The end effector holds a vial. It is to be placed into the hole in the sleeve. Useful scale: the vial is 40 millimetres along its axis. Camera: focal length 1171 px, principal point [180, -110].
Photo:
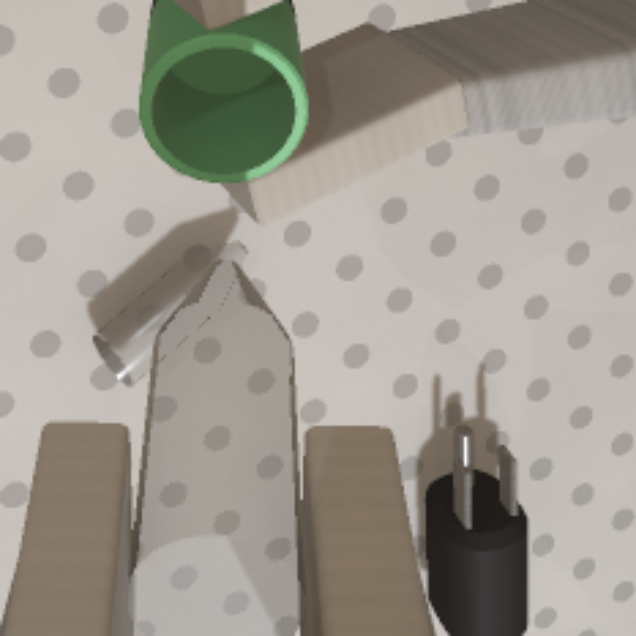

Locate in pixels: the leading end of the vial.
[225, 272]

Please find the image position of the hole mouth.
[223, 112]

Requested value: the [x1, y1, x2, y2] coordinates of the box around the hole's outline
[151, 47, 295, 174]

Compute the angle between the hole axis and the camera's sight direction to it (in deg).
30

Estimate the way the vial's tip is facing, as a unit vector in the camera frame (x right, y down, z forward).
[0.06, -0.36, 0.93]

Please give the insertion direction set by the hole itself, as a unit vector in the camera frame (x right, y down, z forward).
[0.03, -0.33, 0.94]

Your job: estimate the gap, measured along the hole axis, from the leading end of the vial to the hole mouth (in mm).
2

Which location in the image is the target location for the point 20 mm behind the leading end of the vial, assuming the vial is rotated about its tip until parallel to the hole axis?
[227, 405]

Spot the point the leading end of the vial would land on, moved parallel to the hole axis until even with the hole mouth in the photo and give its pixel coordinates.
[225, 259]

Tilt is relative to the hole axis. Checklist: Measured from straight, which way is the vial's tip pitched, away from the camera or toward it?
The tip is pitched 2° toward the camera.

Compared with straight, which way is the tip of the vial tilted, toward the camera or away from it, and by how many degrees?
Toward the camera, 2°

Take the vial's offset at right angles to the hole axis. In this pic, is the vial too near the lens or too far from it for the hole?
Too far

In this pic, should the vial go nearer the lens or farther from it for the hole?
Nearer

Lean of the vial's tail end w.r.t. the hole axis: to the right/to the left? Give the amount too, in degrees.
2 degrees left

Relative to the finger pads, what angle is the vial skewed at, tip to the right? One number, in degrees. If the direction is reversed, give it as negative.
2
